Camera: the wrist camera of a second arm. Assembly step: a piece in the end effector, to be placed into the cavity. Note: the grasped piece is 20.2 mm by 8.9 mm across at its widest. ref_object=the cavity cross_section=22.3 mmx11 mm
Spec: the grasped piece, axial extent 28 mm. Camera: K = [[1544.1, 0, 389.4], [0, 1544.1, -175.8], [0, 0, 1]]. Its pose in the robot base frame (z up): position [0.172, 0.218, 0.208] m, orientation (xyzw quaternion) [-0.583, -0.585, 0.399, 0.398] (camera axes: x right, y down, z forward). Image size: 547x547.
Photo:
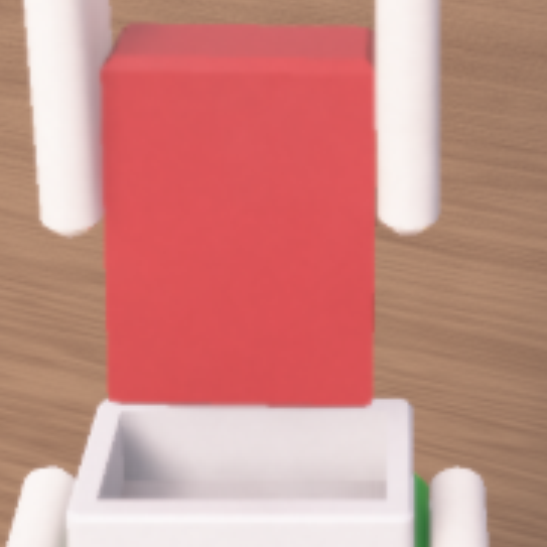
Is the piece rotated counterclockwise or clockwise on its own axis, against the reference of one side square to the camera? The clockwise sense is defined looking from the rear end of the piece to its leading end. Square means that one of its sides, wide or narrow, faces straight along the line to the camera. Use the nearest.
Clockwise
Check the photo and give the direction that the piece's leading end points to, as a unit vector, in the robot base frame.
[0.17, -0.01, -0.99]
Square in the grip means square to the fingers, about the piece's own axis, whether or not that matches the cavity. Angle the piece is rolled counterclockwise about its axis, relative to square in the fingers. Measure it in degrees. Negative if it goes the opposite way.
0.0
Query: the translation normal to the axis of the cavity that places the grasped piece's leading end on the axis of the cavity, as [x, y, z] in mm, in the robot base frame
[0.4, 0.0, 0.0]
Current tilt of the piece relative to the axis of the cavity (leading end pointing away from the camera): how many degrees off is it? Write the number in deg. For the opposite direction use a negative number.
-2.8
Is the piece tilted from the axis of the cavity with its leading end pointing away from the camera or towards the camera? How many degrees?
Towards, 2.8°
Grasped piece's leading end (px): [245, 380]
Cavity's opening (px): [247, 453]
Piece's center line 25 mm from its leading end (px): [244, 83]
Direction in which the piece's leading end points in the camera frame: [-0.02, 0.98, 0.20]
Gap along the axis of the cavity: 6.4 mm
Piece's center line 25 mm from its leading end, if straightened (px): [237, 90]
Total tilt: 3.0°
